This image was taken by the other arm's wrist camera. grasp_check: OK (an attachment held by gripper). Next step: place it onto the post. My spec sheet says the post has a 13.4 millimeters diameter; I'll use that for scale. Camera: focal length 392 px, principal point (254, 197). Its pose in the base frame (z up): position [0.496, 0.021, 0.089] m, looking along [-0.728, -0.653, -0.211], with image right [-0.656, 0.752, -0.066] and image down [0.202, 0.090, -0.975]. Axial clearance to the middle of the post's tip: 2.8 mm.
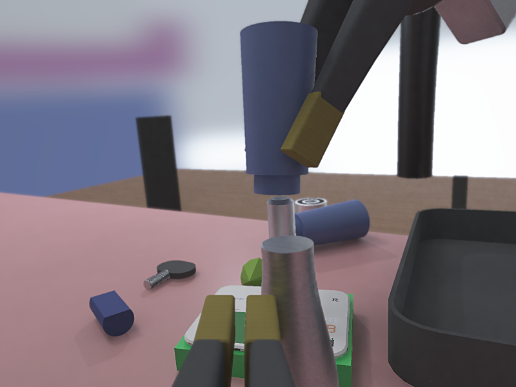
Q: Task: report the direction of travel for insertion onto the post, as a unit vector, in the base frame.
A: [0.00, 0.00, -1.00]
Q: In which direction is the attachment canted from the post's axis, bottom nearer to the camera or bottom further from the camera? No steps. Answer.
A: nearer
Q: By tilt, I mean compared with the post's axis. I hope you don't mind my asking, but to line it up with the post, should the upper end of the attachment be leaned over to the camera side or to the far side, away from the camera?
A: Camera side
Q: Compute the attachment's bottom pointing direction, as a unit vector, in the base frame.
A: [0.12, 0.01, -0.99]
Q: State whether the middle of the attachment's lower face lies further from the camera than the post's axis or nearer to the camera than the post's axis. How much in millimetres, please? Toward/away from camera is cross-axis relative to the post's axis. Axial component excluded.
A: Unclear from this view: somewhere between 8 mm nearer and 2 mm further. A closer look or another angle would help.
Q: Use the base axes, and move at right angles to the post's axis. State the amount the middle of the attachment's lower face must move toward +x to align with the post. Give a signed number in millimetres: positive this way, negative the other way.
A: -1
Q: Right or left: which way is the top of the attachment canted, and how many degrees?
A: Right, 4 degrees
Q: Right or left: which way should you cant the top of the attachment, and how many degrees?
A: Left, 4 degrees
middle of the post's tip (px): (280, 198)
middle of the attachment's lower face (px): (276, 192)
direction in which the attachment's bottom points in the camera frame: [0.00, 0.99, 0.11]
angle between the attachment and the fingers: 29 degrees
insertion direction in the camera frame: [0.07, 0.98, 0.21]
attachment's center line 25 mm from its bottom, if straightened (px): (274, 141)
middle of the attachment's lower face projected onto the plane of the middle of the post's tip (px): (277, 198)
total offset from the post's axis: 2 mm
